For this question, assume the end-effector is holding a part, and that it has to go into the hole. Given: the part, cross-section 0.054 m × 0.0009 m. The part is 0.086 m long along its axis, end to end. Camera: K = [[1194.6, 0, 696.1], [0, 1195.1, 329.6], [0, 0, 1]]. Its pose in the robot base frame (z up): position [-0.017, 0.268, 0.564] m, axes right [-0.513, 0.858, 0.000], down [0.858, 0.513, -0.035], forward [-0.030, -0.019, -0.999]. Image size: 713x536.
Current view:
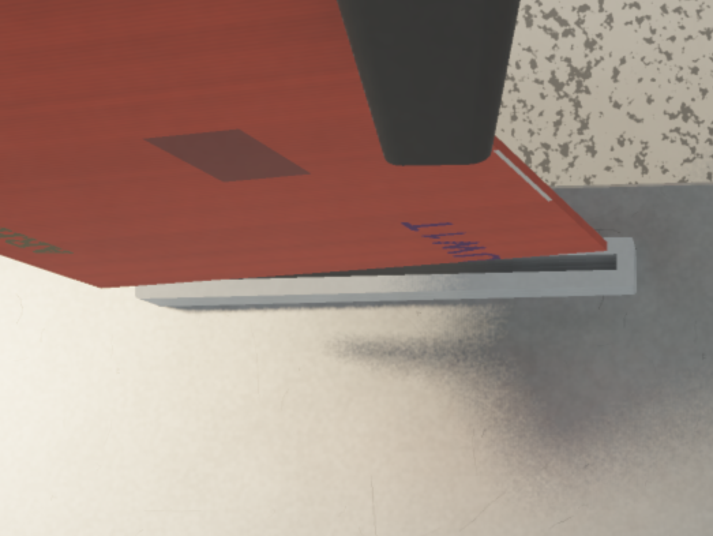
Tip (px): (343, 266)
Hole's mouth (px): (384, 267)
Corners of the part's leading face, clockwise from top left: (114, 279), (593, 243), (593, 252), (114, 288)
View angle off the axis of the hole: 18.4 degrees
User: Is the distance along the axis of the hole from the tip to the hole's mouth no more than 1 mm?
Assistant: No
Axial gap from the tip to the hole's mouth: 23.3 mm
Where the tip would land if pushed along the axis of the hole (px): (402, 305)
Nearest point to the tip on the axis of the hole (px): (323, 222)
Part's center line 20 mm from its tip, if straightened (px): (271, 219)
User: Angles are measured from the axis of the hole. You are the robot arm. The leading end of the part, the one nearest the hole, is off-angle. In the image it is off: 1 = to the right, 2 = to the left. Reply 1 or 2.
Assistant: 1
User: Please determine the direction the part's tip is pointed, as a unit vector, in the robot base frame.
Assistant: [0.03, 0.26, -0.97]
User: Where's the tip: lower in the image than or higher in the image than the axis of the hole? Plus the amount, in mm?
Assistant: Lower, 4.5 mm
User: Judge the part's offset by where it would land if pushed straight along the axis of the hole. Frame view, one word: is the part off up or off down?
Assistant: down
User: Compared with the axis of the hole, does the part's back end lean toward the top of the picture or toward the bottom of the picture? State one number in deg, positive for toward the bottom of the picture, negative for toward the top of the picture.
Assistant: -3.1
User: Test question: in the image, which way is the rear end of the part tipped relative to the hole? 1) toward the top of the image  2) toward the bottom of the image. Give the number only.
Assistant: 1
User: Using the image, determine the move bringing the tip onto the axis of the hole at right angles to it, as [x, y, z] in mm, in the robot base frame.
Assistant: [-2.7, -4.2, -0.5]
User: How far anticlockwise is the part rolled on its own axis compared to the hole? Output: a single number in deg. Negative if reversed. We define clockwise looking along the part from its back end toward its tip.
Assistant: 0.0
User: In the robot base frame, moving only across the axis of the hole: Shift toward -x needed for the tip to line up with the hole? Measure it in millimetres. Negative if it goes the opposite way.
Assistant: 2.7
